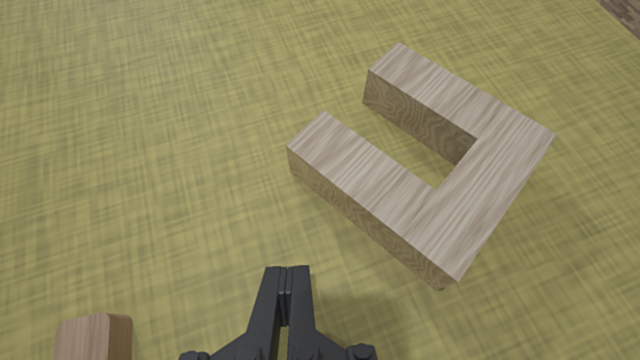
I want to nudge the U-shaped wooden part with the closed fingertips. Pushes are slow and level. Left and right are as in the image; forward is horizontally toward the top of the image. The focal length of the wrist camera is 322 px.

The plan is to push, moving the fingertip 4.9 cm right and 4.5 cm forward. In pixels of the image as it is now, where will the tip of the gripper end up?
(401, 178)

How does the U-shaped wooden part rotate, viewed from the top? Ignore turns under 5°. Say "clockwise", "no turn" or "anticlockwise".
no turn

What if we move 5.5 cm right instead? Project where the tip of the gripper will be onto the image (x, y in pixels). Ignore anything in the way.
(430, 282)

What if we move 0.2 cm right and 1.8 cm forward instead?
(296, 236)

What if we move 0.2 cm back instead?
(288, 289)

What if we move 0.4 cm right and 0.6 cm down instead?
(299, 285)
